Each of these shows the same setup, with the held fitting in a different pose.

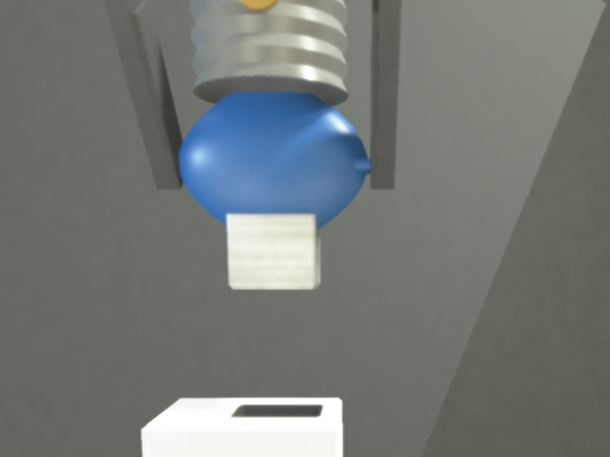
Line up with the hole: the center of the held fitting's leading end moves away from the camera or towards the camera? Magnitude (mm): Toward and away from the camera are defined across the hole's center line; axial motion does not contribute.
0.0 mm

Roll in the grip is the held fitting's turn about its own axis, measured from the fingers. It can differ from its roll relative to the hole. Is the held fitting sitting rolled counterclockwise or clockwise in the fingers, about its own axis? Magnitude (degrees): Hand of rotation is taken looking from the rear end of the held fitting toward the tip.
0°
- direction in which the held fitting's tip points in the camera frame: [0.00, 0.99, 0.14]

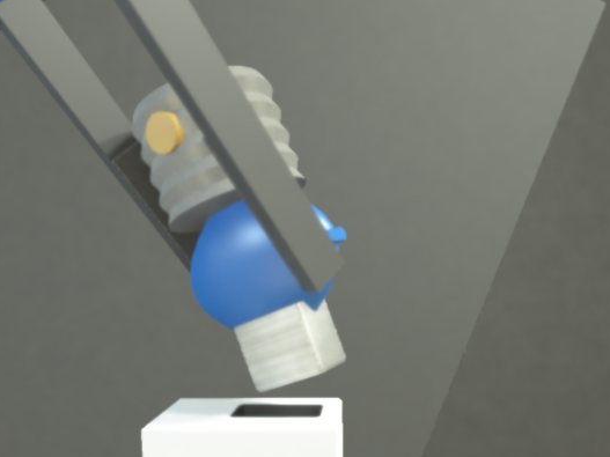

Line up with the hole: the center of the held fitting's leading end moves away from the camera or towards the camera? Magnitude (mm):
1.2 mm away

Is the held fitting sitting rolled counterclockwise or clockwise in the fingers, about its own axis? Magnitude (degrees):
21° counterclockwise
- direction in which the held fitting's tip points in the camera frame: [0.34, 0.94, 0.05]

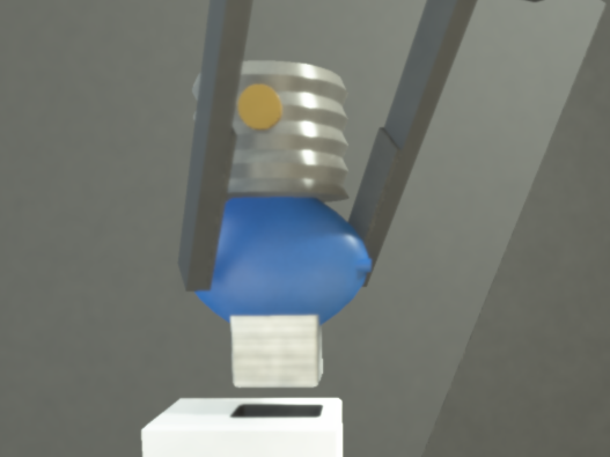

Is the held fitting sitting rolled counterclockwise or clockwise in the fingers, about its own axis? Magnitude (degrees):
28° clockwise
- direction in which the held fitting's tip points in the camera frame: [0.01, 0.99, 0.14]

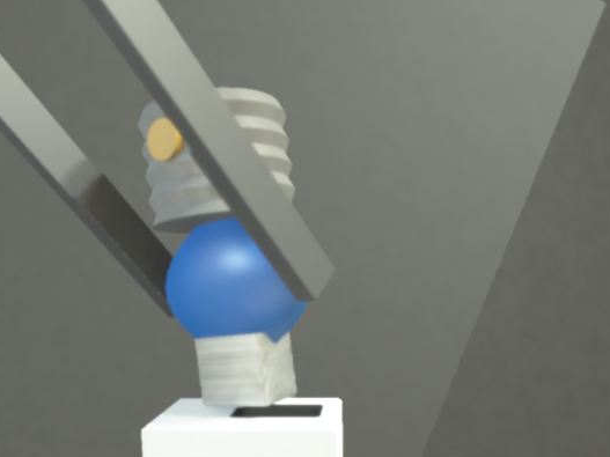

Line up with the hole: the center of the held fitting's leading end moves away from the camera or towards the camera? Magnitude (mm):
1.1 mm towards

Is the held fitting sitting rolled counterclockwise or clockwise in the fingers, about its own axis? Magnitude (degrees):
9° counterclockwise
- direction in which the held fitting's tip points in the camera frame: [0.12, 0.99, 0.07]

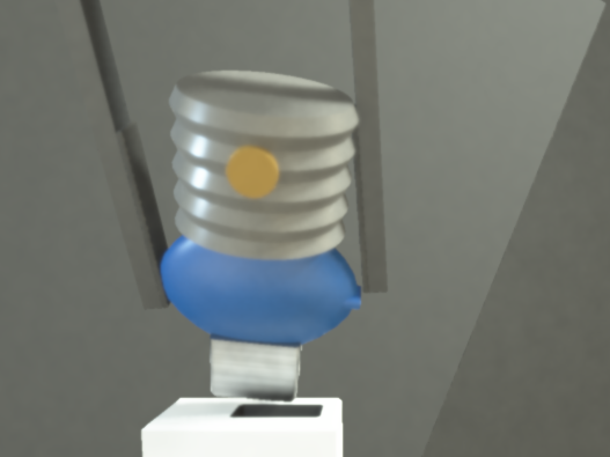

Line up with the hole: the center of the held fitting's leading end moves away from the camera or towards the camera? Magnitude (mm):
3.9 mm towards

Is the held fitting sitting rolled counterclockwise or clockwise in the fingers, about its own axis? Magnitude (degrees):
2° clockwise
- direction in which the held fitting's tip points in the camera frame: [-0.13, 0.81, 0.57]

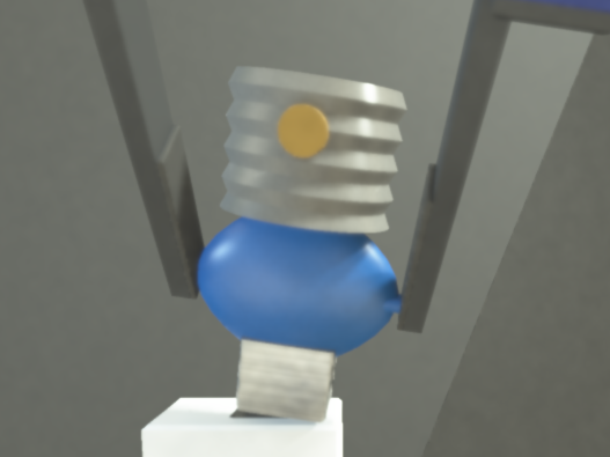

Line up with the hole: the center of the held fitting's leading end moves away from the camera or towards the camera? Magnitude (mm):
8.7 mm away

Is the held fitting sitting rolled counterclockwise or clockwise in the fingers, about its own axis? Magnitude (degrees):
0°
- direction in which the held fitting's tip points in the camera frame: [-0.14, 0.94, 0.32]
